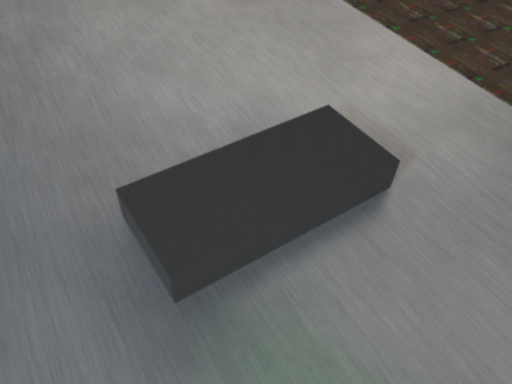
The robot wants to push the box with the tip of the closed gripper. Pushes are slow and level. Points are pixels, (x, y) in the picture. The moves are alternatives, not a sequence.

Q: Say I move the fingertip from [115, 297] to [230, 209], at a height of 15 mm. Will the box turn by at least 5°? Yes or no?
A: No

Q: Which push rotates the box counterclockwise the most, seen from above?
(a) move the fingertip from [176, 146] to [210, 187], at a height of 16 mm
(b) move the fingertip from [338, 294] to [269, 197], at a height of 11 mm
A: (a)
